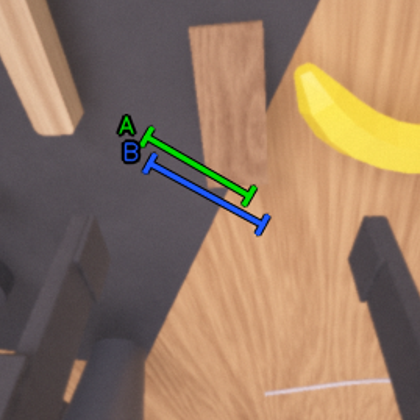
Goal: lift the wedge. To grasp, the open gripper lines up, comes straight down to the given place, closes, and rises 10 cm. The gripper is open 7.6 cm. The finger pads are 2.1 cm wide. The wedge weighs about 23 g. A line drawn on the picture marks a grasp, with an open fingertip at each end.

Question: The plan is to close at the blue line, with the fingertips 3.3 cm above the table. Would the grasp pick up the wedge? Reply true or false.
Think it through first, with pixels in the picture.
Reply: Open fingertips: [149, 163] and [262, 224]
Way in: clear.
Between the pads: nothing. They close 0.8 cm short of it.
Answer: false
